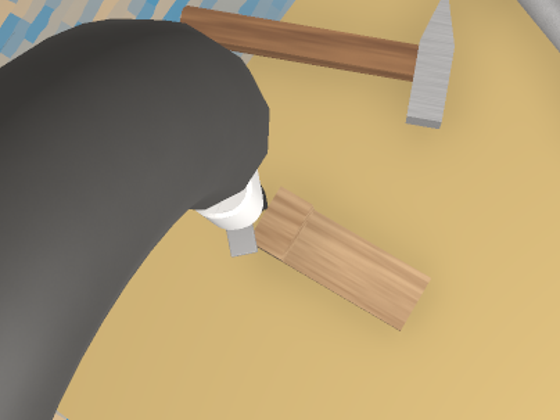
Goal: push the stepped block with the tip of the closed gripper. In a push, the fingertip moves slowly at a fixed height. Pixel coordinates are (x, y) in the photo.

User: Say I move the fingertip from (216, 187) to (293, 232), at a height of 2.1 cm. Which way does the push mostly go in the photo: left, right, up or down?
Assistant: right

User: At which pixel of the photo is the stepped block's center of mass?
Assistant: (326, 252)

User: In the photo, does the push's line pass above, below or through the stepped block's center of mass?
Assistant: Through it

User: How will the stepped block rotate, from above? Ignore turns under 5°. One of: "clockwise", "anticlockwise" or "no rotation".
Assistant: no rotation
